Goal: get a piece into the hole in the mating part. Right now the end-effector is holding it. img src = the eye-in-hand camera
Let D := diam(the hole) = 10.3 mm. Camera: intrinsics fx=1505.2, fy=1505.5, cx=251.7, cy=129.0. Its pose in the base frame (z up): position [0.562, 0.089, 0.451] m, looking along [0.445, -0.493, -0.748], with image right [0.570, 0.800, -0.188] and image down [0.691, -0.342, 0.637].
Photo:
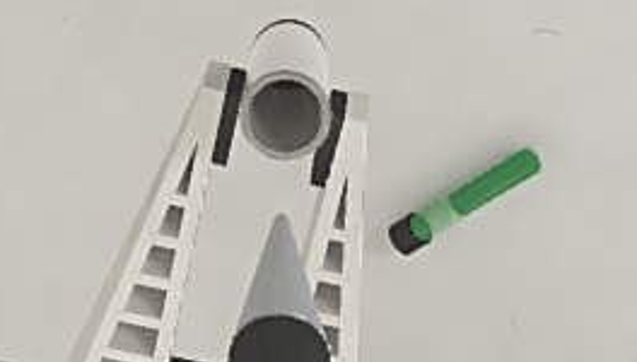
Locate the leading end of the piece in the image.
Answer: [281, 220]
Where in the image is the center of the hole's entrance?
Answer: [285, 116]
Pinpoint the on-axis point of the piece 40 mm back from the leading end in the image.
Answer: [279, 335]
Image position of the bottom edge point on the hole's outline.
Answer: [285, 152]
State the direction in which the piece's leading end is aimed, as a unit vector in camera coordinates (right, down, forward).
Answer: [0.02, -0.22, 0.97]
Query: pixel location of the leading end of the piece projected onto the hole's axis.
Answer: [283, 151]
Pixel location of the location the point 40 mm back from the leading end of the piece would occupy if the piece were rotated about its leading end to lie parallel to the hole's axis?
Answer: [275, 329]
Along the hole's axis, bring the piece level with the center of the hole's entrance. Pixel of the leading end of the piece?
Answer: [283, 178]
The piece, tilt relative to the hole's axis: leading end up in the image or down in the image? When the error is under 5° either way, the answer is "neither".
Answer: neither
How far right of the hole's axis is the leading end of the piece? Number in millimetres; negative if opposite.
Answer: -0.2
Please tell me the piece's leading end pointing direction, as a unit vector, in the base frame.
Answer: [0.29, -0.39, -0.87]
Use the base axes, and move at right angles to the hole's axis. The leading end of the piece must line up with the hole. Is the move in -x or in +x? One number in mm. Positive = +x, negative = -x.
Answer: -6.6
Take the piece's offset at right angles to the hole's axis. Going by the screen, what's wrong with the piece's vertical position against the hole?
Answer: It's low
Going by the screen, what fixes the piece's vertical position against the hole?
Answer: Bring it higher
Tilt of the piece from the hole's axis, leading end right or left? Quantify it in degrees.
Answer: Left, 0.6°
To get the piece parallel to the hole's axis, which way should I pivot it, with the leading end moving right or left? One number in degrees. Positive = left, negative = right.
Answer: -0.6
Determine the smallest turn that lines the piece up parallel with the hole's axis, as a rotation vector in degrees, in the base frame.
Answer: [0, -1, 0]
